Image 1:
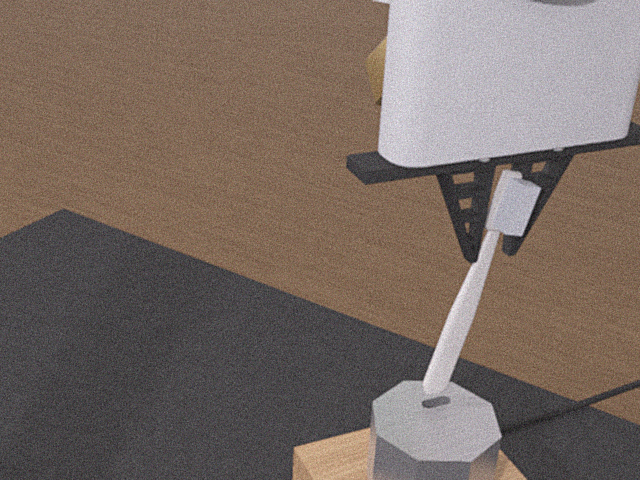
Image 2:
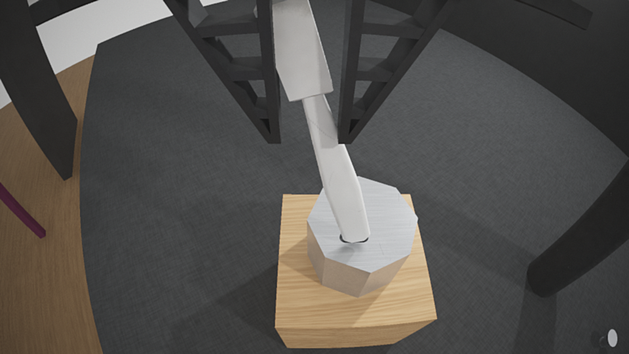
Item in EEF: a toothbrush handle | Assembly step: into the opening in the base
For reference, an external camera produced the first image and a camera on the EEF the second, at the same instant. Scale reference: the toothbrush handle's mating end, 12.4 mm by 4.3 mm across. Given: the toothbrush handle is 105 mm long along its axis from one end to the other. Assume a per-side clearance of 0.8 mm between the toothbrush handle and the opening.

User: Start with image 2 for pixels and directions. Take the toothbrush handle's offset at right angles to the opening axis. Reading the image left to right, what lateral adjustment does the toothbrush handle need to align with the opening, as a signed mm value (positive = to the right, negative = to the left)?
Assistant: -2 mm
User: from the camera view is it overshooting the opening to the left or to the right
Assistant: to the right
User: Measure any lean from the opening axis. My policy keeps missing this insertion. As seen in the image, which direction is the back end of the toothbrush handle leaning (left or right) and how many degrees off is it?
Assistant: Left, 15 degrees
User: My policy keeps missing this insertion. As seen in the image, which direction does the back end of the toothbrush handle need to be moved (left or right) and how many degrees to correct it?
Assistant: Right, 15 degrees
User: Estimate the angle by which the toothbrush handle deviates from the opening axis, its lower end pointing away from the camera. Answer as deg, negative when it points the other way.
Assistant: +6
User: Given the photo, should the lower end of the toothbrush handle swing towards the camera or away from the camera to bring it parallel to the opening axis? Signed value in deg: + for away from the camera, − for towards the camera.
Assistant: -6
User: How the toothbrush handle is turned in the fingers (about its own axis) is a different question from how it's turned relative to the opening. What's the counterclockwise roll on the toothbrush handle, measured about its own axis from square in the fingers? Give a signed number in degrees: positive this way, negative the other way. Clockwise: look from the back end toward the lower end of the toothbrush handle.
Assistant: +2
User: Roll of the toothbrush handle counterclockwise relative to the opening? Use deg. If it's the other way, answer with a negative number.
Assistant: +2
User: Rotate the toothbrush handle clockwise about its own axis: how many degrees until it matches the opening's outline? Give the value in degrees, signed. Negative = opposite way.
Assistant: +2
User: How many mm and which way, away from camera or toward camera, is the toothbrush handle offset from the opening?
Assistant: 2 mm toward the camera.
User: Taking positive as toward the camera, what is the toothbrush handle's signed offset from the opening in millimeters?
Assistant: +2 mm
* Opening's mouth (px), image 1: (436, 401)
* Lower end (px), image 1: (431, 392)
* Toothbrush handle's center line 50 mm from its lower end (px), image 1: (470, 292)
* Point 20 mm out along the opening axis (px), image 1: (441, 364)
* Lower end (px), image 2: (357, 239)
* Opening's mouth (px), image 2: (354, 237)
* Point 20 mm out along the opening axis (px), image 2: (360, 213)
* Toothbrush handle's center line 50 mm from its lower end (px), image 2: (336, 169)
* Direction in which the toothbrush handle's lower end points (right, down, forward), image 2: [0.26, 0.63, 0.73]
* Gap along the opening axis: 3 mm
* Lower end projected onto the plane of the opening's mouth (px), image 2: (356, 242)
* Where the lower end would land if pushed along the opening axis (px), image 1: (431, 398)
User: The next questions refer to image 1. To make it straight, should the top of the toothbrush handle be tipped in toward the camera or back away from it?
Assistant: It should be tipped 10 degrees in toward the camera.
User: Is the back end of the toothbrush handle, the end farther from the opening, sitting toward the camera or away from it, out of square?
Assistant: Away from it
